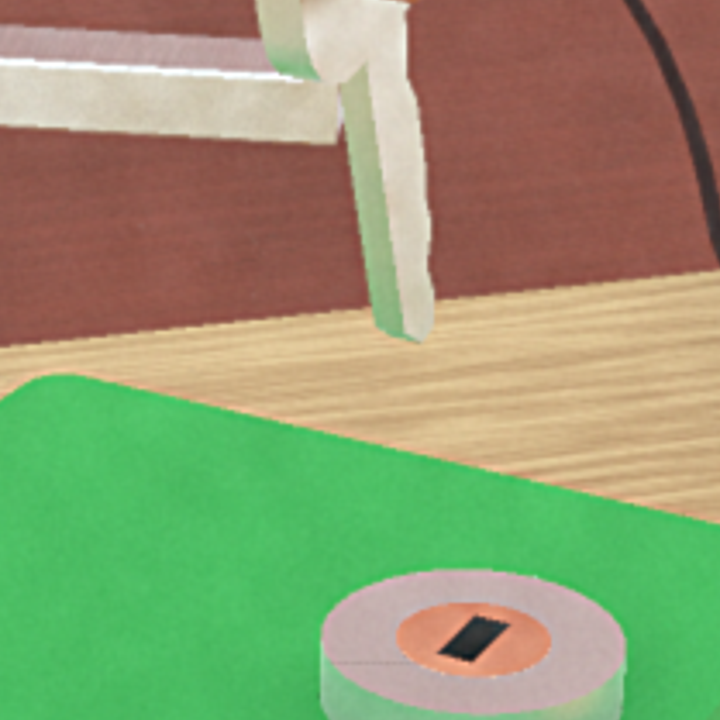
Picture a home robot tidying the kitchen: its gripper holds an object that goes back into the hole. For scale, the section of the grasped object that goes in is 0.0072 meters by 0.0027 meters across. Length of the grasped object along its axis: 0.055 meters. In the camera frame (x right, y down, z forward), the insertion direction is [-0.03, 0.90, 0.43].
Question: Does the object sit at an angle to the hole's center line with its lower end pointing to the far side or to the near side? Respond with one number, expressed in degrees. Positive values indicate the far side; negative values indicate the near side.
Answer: 15

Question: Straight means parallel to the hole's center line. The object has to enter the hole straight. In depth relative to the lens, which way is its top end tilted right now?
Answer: Toward the lens

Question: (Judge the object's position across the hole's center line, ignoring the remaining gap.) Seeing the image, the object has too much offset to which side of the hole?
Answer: The left

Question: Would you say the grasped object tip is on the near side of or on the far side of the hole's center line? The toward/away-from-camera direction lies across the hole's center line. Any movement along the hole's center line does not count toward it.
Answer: far side

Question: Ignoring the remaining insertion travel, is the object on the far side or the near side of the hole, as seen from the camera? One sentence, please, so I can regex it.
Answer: It is on the far side.
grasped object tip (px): (412, 332)
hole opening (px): (473, 639)
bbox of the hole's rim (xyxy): [435, 615, 511, 663]
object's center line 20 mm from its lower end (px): (384, 133)
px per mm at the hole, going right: 11.8
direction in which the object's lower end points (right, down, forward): [0.11, 0.76, 0.65]
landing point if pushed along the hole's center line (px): (402, 620)
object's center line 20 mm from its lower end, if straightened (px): (420, 101)
